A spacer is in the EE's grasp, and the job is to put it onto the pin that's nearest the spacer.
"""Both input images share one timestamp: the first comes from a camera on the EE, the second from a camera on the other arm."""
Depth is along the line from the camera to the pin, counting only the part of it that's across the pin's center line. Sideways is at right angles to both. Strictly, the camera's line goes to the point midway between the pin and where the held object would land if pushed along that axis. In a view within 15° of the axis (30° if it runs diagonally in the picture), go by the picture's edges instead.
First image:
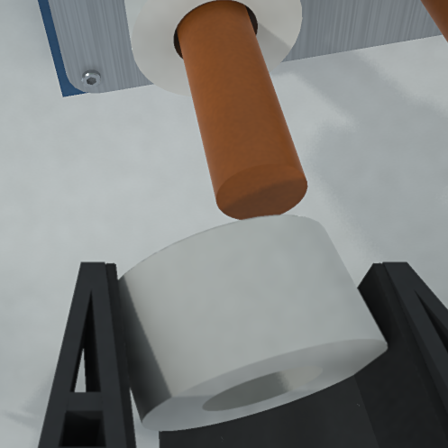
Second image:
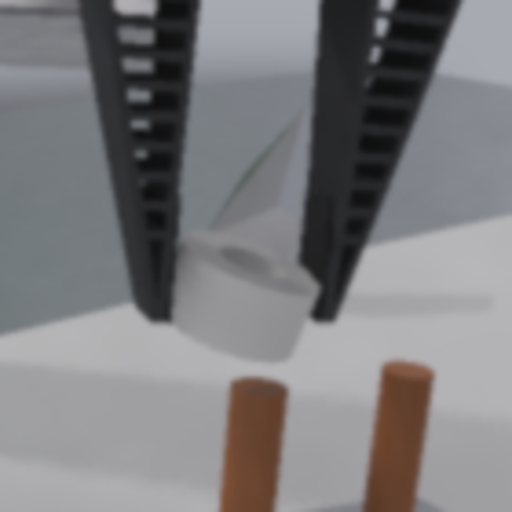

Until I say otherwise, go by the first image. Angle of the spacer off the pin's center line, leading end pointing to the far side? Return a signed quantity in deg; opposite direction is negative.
-13
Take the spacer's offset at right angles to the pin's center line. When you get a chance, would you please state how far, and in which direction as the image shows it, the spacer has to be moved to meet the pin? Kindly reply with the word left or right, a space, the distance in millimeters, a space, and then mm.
right 9 mm
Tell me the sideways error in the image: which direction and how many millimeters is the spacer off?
Left, 9 mm
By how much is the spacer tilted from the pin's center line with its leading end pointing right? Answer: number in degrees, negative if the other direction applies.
-10
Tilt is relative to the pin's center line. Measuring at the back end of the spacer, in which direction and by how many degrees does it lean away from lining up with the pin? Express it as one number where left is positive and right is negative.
-10°
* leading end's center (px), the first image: (213, 274)
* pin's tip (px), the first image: (261, 193)
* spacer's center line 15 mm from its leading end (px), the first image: (256, 378)
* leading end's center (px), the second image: (225, 328)
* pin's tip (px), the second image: (259, 386)
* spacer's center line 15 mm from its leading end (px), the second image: (249, 268)
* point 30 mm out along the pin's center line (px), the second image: (272, 258)
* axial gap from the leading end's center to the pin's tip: 14 mm
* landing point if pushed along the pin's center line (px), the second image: (220, 388)
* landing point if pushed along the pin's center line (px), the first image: (196, 196)
